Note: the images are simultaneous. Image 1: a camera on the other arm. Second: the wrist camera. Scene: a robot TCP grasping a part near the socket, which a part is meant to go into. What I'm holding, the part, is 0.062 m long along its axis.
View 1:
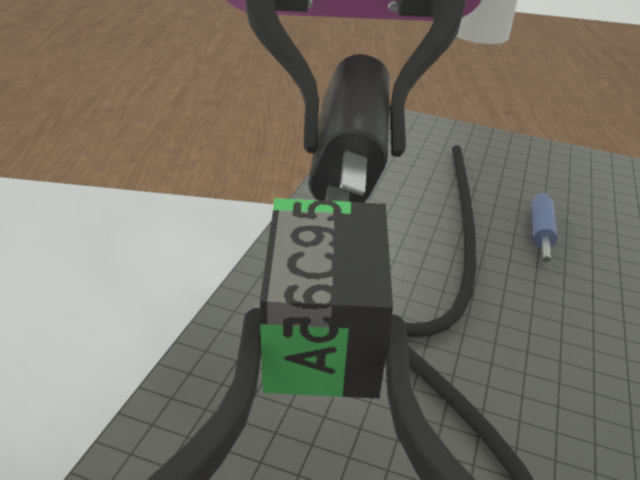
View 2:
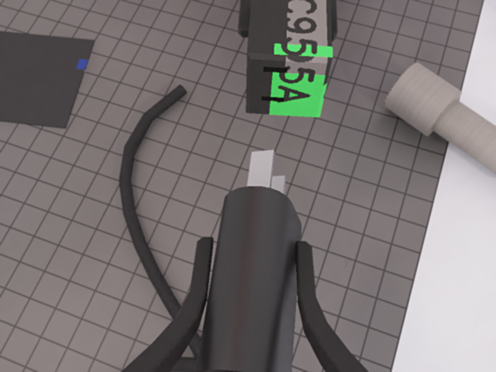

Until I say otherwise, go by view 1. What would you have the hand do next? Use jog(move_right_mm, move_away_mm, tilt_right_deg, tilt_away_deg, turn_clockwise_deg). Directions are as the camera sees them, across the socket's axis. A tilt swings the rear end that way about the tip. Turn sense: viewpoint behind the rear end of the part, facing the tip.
jog(0.4, -8.5, -3, 1, 18)

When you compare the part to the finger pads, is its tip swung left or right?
Left

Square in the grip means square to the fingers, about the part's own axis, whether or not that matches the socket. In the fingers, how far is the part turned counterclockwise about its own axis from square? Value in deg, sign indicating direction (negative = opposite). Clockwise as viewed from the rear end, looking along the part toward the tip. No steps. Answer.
18.3
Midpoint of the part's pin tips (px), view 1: [342, 208]
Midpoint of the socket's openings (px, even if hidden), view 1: [344, 238]
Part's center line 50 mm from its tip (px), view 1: [353, 110]
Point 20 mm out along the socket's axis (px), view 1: [344, 187]
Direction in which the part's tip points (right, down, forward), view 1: [-0.09, 0.65, -0.75]
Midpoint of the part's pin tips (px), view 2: [269, 164]
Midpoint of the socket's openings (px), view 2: [274, 84]
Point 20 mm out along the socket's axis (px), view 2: [271, 139]
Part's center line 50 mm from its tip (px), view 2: [249, 337]
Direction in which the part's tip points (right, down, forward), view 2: [0.12, -0.84, 0.53]
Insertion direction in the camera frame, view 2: [0.06, -0.86, 0.51]
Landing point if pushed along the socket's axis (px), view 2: [272, 103]
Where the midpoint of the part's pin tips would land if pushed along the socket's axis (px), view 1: [342, 266]

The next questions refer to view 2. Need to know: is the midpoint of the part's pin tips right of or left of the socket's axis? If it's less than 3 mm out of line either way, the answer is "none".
none

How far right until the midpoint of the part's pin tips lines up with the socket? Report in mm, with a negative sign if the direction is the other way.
0
